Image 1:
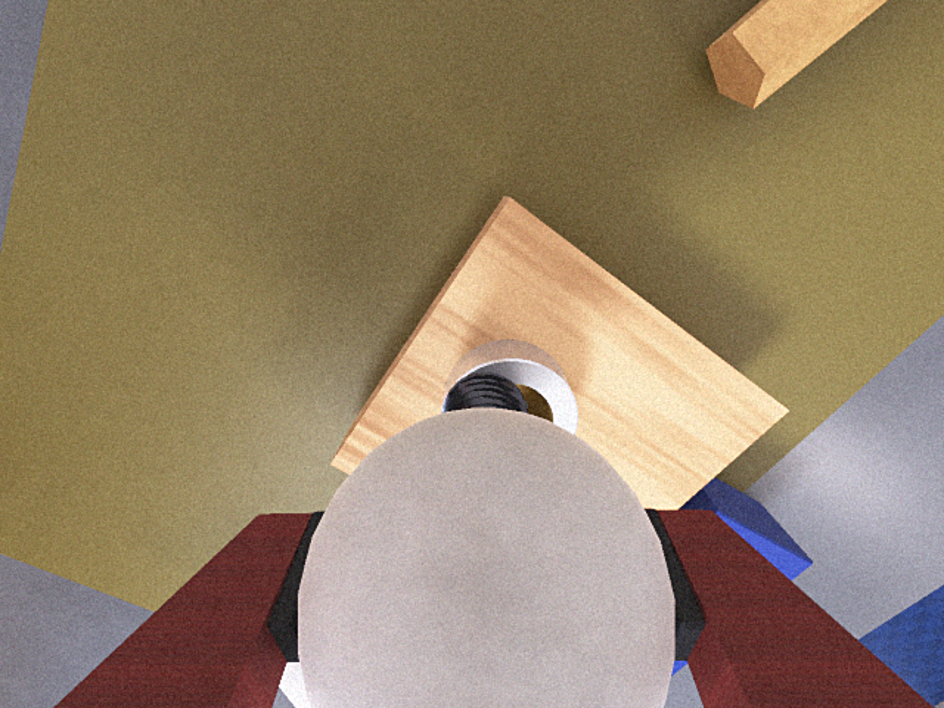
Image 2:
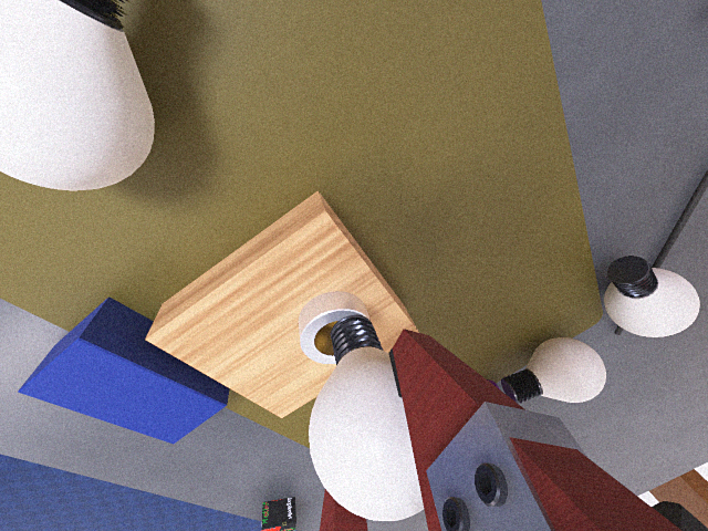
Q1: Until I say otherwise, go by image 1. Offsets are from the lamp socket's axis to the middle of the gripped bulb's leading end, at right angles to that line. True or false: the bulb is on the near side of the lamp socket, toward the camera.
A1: True
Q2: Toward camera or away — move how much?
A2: 4.2 mm away from the camera.
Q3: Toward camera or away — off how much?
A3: 4.2 mm toward the camera.
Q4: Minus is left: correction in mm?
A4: 4.6 mm
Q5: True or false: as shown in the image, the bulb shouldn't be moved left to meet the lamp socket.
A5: True
